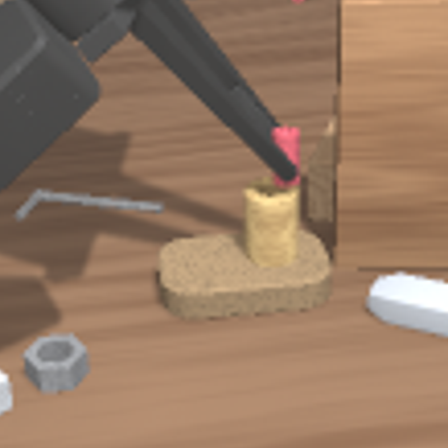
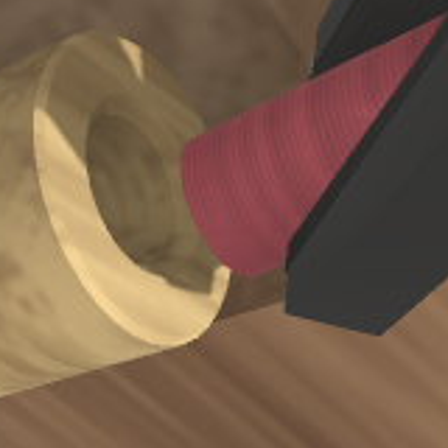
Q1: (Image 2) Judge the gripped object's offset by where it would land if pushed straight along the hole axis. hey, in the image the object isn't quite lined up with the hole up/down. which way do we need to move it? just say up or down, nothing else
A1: up
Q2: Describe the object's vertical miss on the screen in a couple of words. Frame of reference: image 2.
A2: Too far down
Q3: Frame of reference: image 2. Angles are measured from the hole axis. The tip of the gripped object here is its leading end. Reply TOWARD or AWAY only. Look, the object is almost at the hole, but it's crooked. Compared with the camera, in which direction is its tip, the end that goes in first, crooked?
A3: TOWARD
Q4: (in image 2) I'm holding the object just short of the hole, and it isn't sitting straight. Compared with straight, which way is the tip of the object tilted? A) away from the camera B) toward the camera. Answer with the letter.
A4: B
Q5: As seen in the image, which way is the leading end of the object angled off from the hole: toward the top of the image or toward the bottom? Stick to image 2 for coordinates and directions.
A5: bottom
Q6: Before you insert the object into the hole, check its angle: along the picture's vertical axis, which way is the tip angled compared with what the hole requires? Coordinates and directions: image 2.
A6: Down
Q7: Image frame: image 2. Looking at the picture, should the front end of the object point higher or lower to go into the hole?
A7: higher
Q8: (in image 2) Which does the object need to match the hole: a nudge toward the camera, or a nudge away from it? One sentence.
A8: It needs a nudge toward the camera.
